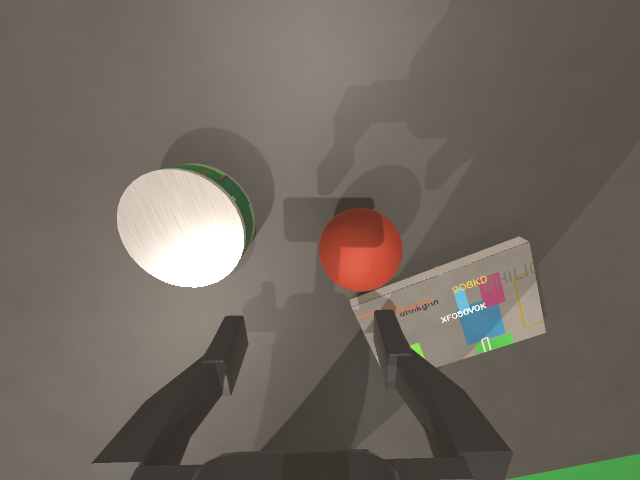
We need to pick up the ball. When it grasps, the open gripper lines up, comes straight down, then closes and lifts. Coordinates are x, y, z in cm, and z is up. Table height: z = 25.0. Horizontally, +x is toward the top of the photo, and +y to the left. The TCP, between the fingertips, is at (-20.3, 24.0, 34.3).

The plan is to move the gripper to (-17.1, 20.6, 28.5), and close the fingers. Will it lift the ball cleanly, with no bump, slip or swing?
Yes
